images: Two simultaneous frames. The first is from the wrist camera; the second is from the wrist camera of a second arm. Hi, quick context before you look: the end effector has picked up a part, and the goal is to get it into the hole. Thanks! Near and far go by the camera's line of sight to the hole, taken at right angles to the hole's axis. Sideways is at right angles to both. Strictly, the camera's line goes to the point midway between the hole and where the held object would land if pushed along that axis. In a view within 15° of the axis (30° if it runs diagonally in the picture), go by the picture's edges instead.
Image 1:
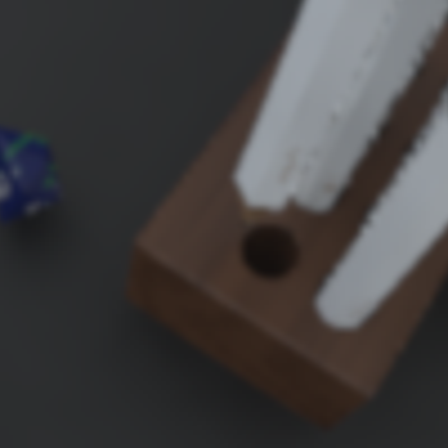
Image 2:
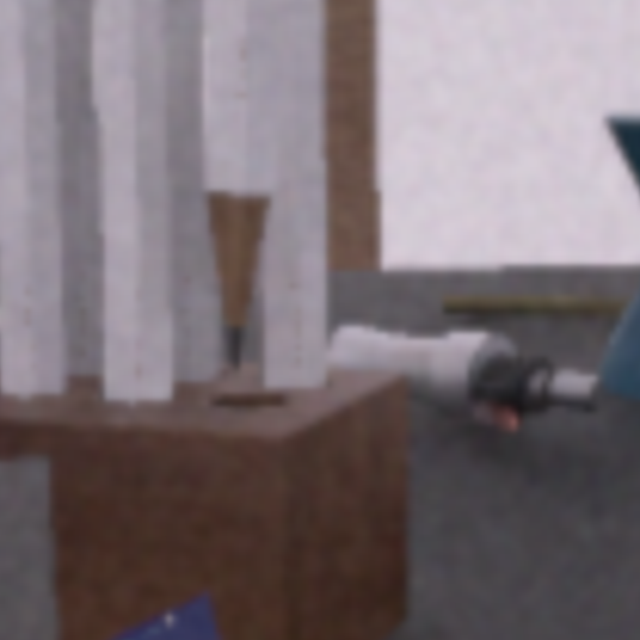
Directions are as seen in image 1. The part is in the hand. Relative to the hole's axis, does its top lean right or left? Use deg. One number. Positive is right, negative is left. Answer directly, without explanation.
1.3
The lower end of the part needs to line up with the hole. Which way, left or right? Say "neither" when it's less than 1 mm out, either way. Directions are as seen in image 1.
Right
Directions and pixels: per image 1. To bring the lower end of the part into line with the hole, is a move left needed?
No
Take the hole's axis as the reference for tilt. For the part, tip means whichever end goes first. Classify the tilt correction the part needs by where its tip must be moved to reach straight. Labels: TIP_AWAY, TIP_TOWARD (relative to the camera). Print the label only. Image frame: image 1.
TIP_TOWARD
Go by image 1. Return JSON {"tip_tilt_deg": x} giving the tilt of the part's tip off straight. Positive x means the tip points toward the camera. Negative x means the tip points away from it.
{"tip_tilt_deg": -2.0}
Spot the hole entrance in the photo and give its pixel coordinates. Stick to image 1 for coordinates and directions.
(271, 250)
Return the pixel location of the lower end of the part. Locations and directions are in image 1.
(244, 224)
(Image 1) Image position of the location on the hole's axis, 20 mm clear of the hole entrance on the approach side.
(291, 212)
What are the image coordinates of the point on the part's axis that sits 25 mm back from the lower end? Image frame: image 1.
(268, 177)
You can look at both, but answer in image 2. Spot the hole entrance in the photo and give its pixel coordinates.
(249, 400)
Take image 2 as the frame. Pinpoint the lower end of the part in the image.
(234, 370)
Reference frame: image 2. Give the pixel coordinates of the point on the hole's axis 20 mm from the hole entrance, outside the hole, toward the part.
(247, 250)
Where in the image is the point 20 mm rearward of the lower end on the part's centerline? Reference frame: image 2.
(237, 216)
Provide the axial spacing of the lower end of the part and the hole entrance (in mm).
5.0 mm
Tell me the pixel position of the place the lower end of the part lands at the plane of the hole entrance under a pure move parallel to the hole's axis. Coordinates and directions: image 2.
(235, 408)
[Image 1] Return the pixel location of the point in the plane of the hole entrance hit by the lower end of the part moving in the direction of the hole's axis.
(240, 234)
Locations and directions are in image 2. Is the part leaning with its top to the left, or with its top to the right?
Top to the right
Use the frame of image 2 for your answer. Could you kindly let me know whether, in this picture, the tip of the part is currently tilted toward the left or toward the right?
The tip is tilted toward the left.
